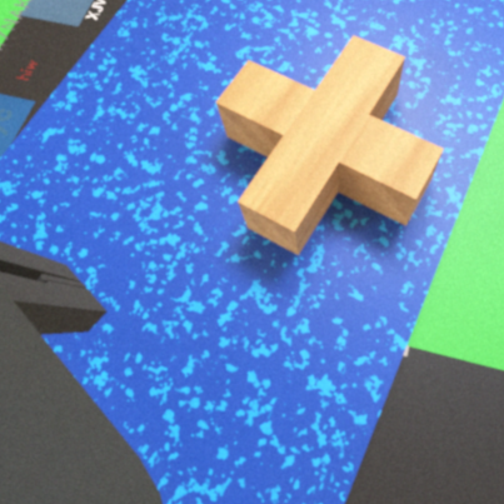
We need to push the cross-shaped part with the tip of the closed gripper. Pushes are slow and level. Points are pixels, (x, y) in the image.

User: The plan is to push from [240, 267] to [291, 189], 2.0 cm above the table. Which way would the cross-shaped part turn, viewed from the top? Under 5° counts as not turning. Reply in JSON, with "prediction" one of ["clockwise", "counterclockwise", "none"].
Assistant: {"prediction": "none"}
